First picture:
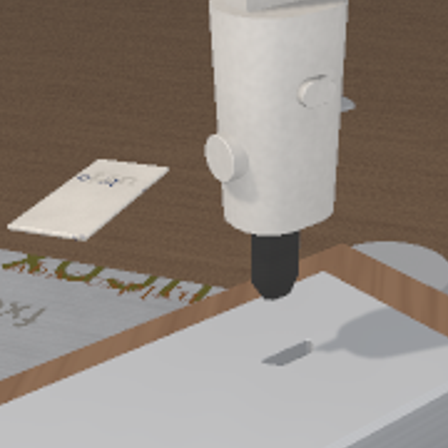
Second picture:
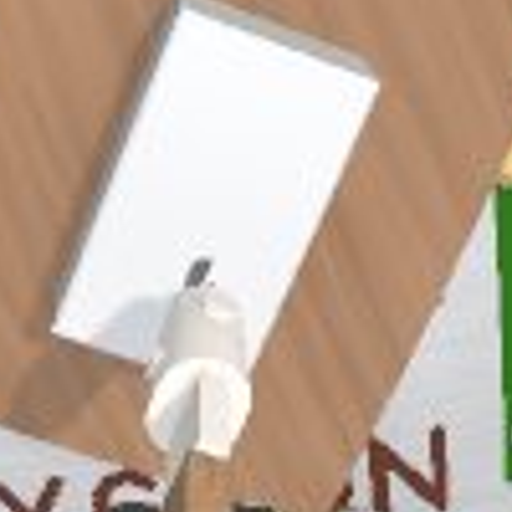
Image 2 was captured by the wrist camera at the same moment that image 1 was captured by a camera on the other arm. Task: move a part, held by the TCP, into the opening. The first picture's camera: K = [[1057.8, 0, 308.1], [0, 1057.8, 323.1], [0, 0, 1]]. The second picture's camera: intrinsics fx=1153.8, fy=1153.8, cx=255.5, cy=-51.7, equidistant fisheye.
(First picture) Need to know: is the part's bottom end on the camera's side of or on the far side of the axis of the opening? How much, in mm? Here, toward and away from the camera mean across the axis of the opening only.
camera's side, 0.8 mm
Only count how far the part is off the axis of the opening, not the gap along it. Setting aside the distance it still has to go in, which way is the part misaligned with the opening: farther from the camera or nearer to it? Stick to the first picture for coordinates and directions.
Nearer
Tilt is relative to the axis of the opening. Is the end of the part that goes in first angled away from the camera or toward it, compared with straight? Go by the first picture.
away
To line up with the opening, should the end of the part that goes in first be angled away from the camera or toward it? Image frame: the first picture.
toward
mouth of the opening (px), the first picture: (291, 353)
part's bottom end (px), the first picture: (279, 295)
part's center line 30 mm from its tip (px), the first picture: (279, 27)
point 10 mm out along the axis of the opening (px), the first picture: (288, 277)
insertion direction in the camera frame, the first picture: [0.02, 0.86, 0.51]
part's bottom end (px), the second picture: (202, 293)
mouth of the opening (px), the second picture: (196, 277)
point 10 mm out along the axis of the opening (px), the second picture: (198, 307)
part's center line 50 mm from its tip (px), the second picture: (196, 494)
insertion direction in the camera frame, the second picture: [-0.08, -0.14, 0.99]
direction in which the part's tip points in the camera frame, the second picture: [-0.03, -0.12, 0.99]
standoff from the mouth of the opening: 8.2 mm
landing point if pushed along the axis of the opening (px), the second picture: (199, 269)
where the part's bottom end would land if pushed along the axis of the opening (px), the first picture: (281, 357)
